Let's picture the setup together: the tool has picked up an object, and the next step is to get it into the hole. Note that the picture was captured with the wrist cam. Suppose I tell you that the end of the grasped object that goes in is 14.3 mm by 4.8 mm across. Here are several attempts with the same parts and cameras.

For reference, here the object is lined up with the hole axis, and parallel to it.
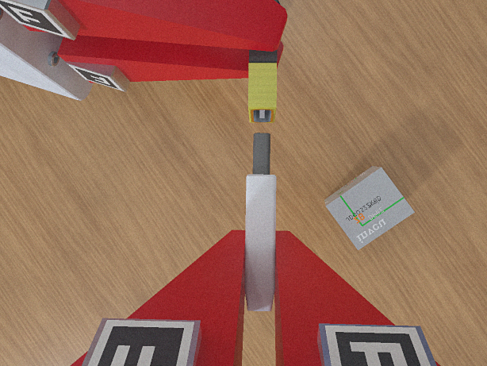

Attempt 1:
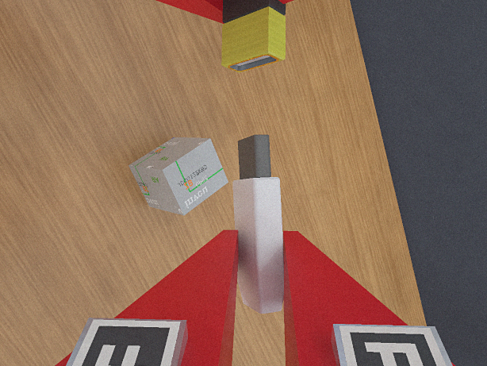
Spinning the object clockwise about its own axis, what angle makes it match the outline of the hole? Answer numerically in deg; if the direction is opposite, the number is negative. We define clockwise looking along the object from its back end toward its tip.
29
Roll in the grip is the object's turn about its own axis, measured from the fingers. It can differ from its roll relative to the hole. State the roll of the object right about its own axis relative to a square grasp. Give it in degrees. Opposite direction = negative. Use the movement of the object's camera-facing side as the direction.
23
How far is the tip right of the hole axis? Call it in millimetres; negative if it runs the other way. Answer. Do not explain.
0
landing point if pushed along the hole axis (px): (253, 65)
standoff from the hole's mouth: 21 mm

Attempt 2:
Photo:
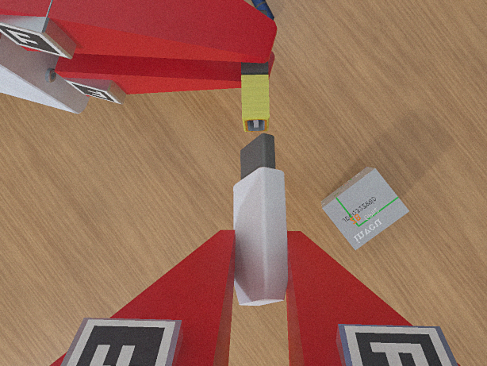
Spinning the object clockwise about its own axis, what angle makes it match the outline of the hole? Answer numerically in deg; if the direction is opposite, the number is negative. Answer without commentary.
-32
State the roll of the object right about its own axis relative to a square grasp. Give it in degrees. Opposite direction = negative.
31
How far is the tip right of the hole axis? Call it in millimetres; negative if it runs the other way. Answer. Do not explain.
0
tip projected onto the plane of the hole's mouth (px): (256, 128)
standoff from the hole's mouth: 5 mm

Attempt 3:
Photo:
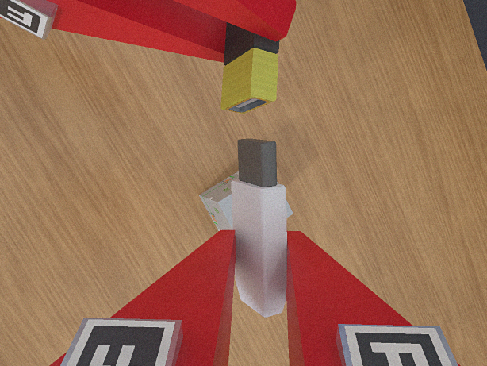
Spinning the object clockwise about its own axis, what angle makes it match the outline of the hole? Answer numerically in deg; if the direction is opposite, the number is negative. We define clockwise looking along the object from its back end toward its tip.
-1
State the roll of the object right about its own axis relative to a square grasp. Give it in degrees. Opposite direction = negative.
32
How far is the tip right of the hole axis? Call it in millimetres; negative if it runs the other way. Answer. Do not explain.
3
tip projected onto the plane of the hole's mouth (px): (258, 105)
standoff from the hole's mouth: 10 mm

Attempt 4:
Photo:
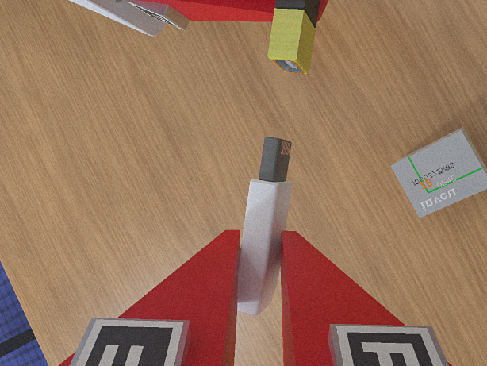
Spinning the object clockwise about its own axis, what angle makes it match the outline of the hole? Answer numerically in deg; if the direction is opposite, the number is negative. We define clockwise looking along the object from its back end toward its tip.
0
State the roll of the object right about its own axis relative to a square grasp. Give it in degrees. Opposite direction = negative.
-17
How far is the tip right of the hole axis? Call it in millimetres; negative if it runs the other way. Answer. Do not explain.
0
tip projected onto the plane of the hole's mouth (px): (289, 66)
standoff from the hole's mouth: 20 mm

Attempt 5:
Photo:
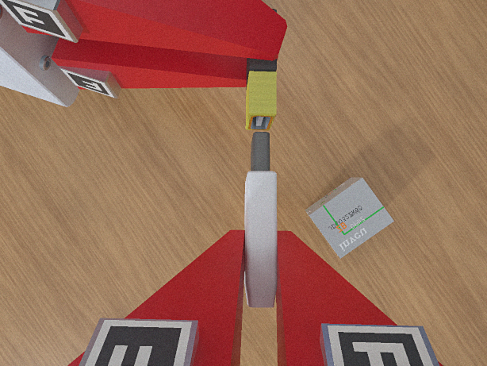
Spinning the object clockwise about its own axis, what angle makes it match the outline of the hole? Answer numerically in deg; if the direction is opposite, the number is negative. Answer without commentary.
1
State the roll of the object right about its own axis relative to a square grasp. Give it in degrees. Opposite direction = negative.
4
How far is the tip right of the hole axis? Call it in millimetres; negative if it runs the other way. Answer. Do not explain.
0
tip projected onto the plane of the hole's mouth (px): (260, 123)
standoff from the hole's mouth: 5 mm

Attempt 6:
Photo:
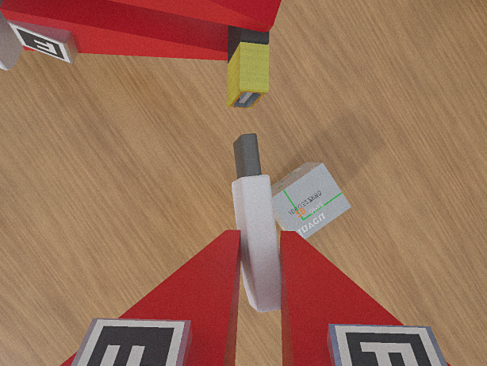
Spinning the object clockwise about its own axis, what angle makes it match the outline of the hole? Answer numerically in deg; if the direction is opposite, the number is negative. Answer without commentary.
3
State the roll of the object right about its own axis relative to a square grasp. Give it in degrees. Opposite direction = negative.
13
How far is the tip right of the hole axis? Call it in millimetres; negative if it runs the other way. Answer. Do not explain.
0
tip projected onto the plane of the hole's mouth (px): (244, 106)
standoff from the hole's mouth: 10 mm

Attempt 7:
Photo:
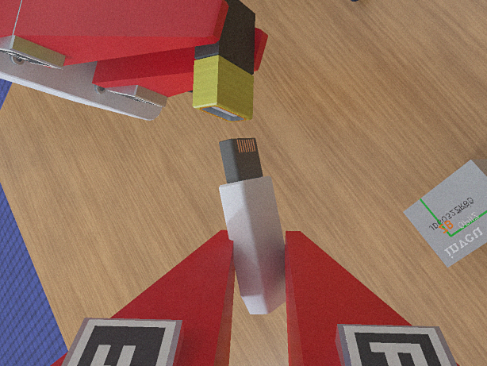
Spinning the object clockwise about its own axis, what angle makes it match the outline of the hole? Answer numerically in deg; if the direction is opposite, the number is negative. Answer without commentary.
0
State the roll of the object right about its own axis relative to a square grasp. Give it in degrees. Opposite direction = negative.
-29
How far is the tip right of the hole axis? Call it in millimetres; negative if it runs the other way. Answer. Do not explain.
4
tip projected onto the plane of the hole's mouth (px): (238, 121)
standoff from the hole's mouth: 5 mm
